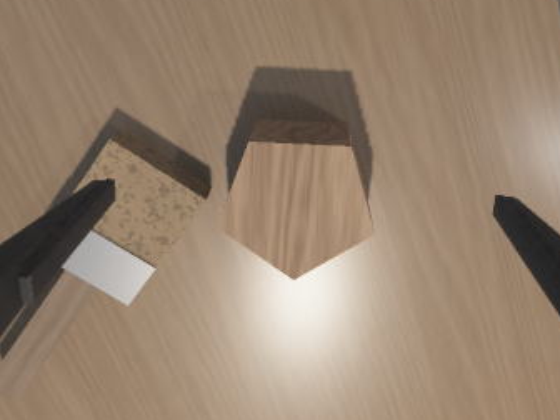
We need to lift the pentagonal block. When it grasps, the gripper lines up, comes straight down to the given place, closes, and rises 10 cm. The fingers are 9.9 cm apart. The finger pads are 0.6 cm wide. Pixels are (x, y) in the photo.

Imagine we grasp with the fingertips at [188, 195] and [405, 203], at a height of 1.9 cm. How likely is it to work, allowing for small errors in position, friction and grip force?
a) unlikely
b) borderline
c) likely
c
